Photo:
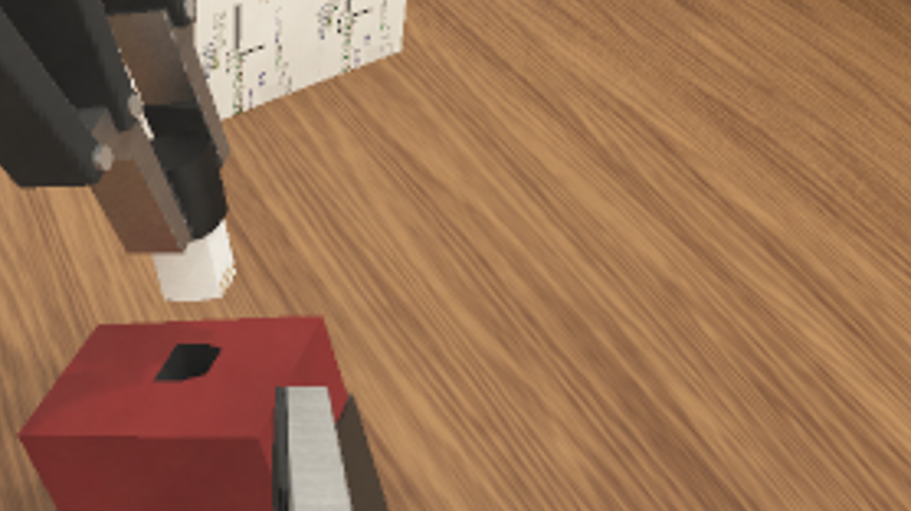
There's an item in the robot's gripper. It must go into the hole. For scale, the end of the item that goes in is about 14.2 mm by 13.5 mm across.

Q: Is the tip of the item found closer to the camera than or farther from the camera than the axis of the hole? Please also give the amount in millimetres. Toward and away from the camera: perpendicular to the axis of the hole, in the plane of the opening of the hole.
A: Farther, 0.6 mm
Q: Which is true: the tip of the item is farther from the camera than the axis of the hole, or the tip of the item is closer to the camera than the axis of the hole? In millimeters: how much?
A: Farther, 0.6 mm
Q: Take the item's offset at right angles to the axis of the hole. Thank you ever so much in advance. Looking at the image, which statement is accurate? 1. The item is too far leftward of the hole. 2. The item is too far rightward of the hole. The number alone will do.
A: 2
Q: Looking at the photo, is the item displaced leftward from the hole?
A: No
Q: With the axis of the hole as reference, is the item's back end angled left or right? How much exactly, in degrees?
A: Right, 6 deg
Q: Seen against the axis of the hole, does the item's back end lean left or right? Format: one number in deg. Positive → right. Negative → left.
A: 6
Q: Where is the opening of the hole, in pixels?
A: (189, 362)
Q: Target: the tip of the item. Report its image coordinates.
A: (202, 284)
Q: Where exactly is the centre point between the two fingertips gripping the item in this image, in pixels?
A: (180, 200)
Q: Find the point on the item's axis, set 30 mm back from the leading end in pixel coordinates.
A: (174, 171)
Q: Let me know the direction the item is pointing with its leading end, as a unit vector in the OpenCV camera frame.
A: [0.19, 0.75, 0.63]
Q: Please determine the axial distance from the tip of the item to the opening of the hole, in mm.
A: 17.9 mm
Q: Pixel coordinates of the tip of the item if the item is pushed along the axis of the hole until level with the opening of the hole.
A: (225, 346)
